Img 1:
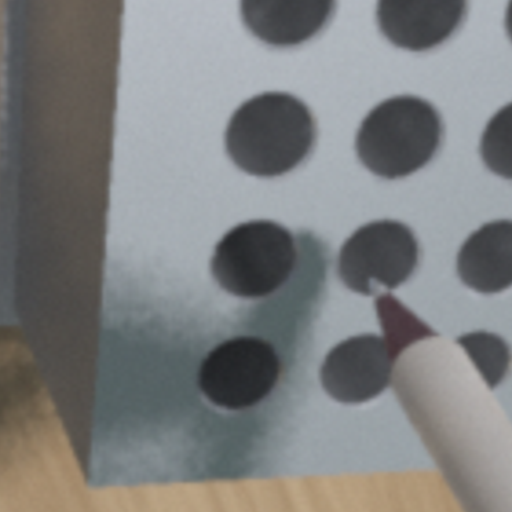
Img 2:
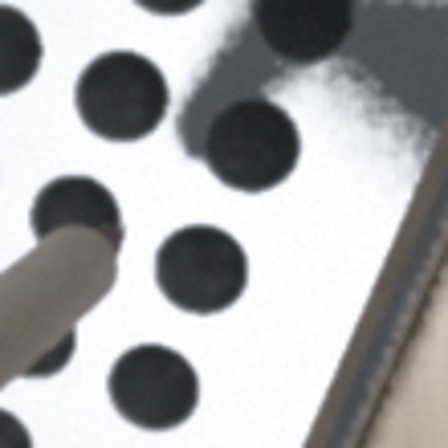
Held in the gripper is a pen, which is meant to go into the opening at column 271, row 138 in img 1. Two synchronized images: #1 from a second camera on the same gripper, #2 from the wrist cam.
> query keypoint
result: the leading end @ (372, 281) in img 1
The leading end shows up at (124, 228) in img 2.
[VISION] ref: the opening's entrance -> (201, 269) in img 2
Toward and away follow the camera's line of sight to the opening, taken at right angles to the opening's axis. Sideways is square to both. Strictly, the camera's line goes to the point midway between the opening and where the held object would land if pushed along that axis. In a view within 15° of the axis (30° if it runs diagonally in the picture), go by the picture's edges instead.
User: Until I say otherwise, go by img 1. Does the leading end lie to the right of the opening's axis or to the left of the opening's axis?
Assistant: right
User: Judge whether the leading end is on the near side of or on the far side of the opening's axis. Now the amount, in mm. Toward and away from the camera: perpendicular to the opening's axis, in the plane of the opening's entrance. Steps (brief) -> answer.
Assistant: Img 1: leading end at (372, 281), opening at (271, 138)
Img 2: leading end at (124, 228), opening at (201, 269)
Let g be the gap along the axis, d the offset away from img 1's camera, and s the offset to the right in img 1
s ≈ 1.1 mm
In img 1 it looks 16.5 mm out along the axis: 0.54 g + 0.84 d = 16.5
In img 2 it looks 2.1 mm out along the axis: 0.32 g - 0.49 d + 0.81 s = 2.1
Solving: g = 17.1 mm, d = 8.7 mm
So: 8.7 mm to the far side
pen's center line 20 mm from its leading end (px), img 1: (441, 394)
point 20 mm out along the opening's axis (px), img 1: (333, 239)
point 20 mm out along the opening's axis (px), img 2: (151, 317)
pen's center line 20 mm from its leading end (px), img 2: (65, 276)
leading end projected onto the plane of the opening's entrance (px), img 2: (167, 192)
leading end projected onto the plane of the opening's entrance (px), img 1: (319, 196)
